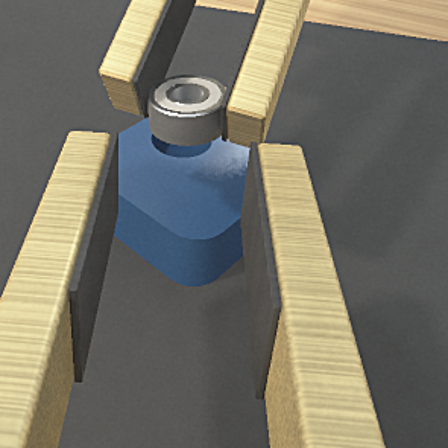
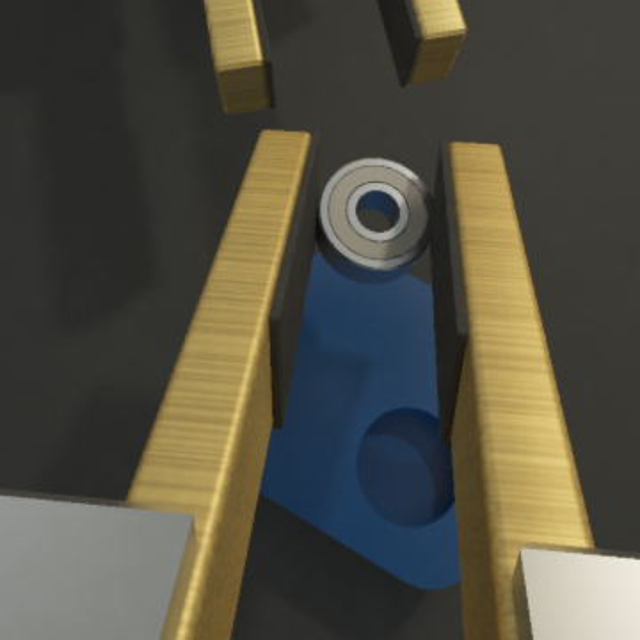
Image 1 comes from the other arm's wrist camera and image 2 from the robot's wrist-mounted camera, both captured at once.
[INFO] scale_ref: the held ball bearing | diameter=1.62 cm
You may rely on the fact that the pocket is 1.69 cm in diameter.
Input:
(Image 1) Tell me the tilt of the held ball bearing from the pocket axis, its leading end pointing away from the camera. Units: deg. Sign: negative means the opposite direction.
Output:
-1
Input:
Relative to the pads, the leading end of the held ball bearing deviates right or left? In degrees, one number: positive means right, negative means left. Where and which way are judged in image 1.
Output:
8
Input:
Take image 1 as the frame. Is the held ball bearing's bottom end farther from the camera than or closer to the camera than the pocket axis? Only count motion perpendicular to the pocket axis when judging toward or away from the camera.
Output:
closer
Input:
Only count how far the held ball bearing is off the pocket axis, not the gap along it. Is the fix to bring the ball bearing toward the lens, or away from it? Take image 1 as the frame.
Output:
Away from the lens, 30 mm.
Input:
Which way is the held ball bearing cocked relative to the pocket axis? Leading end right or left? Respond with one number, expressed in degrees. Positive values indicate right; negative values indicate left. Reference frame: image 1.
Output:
4
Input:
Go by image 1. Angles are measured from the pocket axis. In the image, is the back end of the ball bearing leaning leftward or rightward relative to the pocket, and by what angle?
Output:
Leftward, 4°
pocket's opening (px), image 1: (181, 138)
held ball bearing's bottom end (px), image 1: (188, 122)
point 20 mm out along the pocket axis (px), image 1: (185, 75)
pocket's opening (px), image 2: (409, 465)
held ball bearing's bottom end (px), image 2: (370, 228)
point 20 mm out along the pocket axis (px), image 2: (430, 458)
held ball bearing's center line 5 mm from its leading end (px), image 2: (375, 216)
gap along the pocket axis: 26 mm
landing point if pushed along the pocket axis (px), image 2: (357, 280)
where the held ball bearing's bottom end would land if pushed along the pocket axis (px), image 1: (182, 216)
